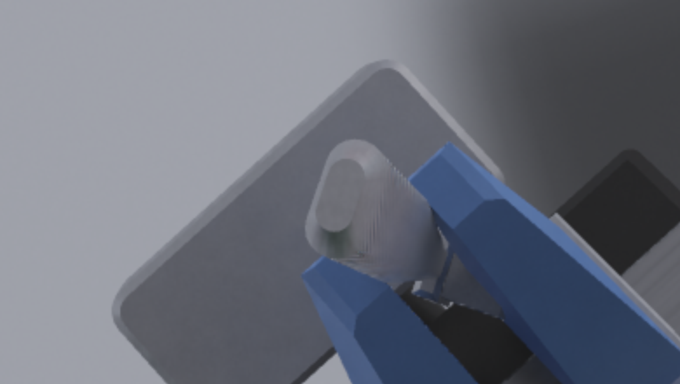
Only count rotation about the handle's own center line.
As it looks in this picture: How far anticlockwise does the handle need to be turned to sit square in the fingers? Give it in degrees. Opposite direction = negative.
-29

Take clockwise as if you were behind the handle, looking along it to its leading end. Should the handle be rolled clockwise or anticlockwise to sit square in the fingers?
Anticlockwise

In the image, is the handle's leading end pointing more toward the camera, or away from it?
Toward
